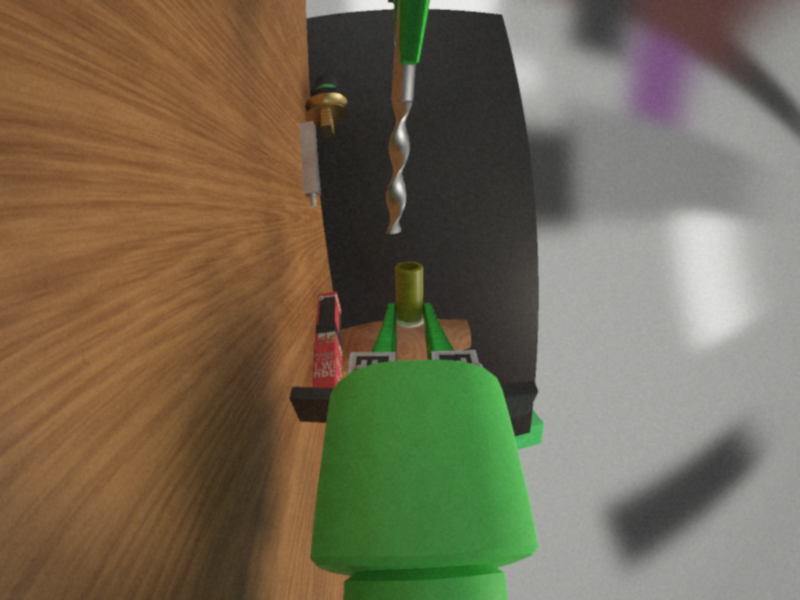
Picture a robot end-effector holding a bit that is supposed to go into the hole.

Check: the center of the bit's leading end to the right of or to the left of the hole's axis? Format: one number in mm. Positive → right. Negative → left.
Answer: -6.1
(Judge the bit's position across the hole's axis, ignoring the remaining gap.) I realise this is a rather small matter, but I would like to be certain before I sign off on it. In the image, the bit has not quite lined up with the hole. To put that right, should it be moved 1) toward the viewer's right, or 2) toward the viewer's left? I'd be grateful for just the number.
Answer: 1
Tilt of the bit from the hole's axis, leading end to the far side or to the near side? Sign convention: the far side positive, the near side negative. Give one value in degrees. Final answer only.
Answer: 4
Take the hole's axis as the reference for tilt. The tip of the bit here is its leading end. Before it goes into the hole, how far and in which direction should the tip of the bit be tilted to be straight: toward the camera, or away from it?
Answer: 4° toward the camera
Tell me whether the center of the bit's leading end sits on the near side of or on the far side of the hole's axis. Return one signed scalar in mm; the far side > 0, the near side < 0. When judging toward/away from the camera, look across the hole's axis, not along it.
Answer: -1.0
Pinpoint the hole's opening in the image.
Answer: [408, 266]
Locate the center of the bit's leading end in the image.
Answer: [394, 231]
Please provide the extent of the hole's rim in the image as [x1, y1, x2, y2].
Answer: [398, 262, 418, 270]
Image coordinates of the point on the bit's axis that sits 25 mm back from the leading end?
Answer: [397, 174]
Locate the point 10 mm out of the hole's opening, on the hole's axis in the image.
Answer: [408, 245]
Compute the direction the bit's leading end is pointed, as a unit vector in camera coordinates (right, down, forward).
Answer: [-0.06, 0.85, 0.52]
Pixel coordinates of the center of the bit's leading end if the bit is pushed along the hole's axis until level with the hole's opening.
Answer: [395, 267]
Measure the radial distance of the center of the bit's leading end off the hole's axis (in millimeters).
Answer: 6.2
